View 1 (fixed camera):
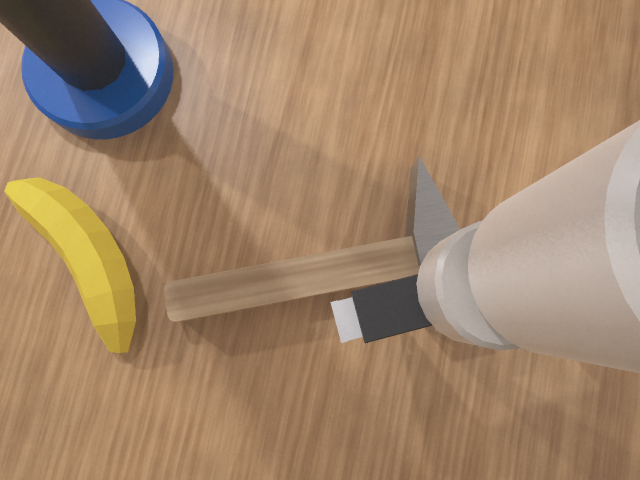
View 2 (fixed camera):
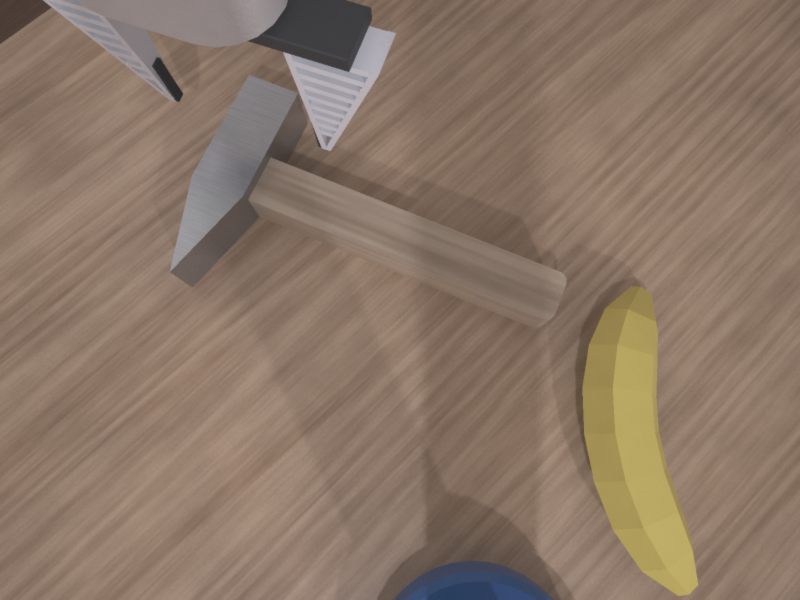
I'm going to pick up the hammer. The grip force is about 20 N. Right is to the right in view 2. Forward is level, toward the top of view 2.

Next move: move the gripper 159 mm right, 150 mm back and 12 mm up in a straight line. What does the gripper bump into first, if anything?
Nothing
